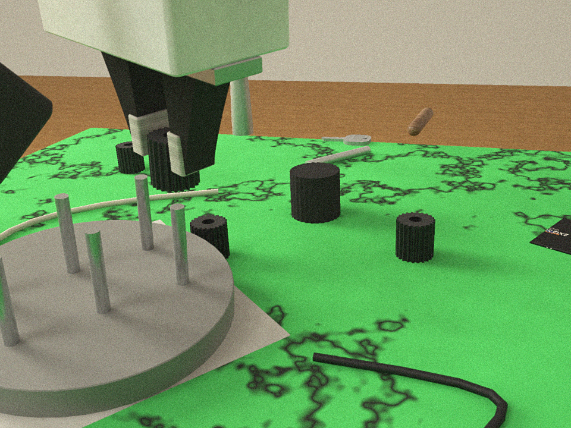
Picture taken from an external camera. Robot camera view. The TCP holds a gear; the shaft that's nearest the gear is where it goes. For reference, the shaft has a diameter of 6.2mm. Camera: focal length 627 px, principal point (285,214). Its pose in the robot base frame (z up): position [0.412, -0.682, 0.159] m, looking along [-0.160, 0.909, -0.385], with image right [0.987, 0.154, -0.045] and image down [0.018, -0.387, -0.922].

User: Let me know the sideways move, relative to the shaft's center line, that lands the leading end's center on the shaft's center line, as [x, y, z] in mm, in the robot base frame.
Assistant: [-0.1, -0.2, 0.0]

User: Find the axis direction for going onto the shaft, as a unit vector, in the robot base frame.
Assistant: [-0.07, 0.07, -0.99]

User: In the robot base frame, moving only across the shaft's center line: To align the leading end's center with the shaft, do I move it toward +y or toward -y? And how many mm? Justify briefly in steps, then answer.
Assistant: Move to the right ≈ -0.1 mm, along [0.94, 0.33, -0.04]
Move further from the camera ≈ -0.2 mm, along [-0.33, 0.94, 0.09]
y: -0.1 × 0.33 + -0.2 × 0.94 = -0.2 mm
Answer: -y, 0.2 mm

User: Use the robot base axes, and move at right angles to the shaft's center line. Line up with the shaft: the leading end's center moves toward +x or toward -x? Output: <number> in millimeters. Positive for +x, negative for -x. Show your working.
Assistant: Move to the right ≈ -0.1 mm, along [0.94, 0.33, -0.04]
Move further from the camera ≈ -0.2 mm, along [-0.33, 0.94, 0.09]
x: -0.1 × 0.94 + -0.2 × -0.33 = 0.0 mm
Answer: 0.0
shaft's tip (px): (177,206)
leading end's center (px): (175,182)
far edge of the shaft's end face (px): (177,203)
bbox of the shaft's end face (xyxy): [170, 203, 184, 209]
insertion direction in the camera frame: [-0.01, 0.89, 0.46]
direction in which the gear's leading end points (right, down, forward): [-0.01, 0.89, 0.46]
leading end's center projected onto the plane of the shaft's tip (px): (177,206)
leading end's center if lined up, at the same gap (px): (175,182)
